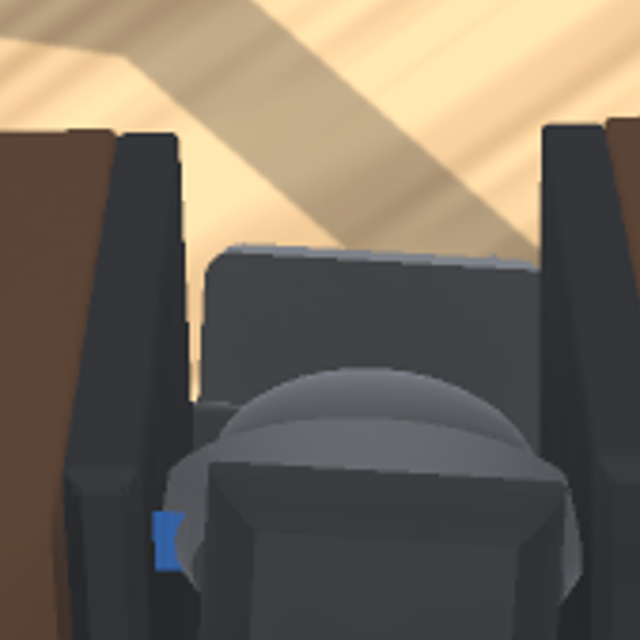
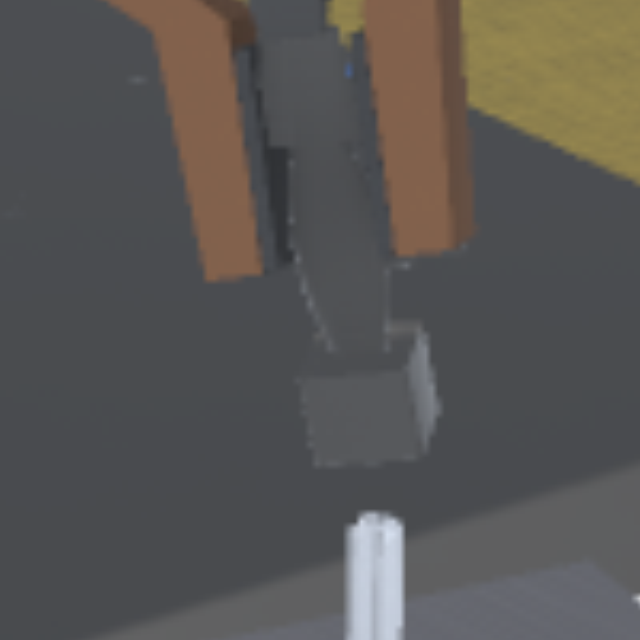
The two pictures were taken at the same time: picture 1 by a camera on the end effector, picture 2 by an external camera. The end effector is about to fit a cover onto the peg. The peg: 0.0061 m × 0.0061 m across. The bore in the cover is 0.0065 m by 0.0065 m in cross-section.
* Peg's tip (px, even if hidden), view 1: (406,361)
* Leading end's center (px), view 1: (371,414)
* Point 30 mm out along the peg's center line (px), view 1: (236,432)
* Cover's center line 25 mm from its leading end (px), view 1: (374,476)
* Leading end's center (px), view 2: (377,439)
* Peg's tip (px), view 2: (377,517)
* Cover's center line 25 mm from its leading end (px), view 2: (338,239)
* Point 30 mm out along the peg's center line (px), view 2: (384,277)
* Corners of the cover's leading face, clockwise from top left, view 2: (333,419), (440,409), (423,459), (314,469)
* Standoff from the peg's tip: 9.3 mm
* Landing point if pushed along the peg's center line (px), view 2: (375,512)
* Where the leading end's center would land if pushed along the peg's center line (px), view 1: (415,393)
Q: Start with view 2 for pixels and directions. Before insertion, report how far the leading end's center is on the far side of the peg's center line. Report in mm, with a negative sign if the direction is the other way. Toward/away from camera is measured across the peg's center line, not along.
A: 1.4
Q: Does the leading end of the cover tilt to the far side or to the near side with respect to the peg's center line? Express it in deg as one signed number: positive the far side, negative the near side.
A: -0.1
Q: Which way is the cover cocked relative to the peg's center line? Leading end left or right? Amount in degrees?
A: Right, 11.6 deg
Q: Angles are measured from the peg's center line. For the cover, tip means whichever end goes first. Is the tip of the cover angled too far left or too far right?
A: Too far right
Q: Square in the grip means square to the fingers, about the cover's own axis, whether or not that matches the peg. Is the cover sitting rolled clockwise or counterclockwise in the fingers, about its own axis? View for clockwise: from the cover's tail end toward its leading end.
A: Clockwise
